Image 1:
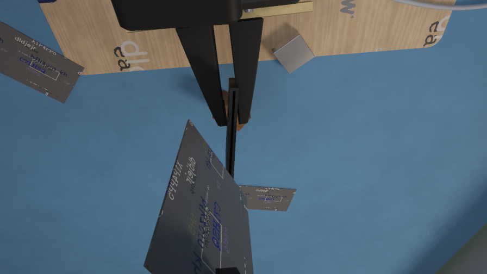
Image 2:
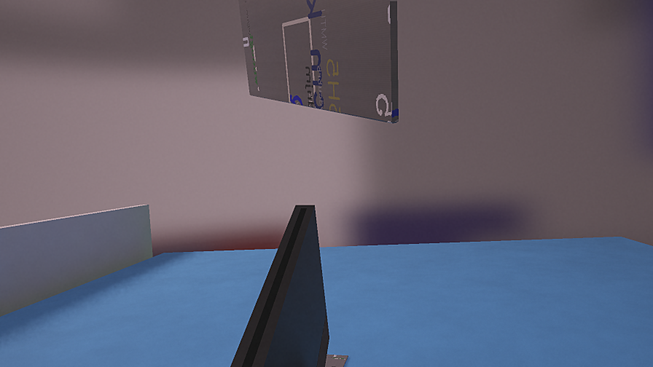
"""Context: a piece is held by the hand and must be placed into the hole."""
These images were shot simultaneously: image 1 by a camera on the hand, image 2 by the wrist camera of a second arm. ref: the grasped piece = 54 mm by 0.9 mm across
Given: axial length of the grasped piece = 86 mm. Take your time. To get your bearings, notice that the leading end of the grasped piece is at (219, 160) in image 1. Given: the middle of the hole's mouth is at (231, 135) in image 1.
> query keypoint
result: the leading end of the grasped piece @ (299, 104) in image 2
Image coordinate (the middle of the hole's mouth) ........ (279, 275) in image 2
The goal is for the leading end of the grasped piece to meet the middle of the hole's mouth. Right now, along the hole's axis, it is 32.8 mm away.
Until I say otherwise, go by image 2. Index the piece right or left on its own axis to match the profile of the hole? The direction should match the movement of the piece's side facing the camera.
Left
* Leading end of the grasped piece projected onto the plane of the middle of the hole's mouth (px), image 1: (220, 140)
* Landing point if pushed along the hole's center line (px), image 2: (317, 265)
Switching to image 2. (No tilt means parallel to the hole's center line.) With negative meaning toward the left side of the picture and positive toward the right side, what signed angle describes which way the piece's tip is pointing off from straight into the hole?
-2°
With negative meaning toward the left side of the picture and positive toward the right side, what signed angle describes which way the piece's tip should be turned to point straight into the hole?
+2°
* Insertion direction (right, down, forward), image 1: [-0.06, -0.31, 0.95]
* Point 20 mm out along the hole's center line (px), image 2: (264, 183)
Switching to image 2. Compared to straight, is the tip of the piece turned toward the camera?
Yes
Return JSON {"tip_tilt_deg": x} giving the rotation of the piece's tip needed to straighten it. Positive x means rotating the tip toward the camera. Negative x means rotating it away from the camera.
{"tip_tilt_deg": -7}
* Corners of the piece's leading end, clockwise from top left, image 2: (251, 95), (255, 95), (391, 121), (384, 122)
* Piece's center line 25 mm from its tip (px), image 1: (217, 189)
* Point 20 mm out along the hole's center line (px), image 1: (232, 146)
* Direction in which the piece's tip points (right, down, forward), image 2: [0.06, 0.95, 0.30]
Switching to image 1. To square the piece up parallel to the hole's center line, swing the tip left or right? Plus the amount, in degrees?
1° left
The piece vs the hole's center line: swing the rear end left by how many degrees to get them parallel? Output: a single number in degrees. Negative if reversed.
-1
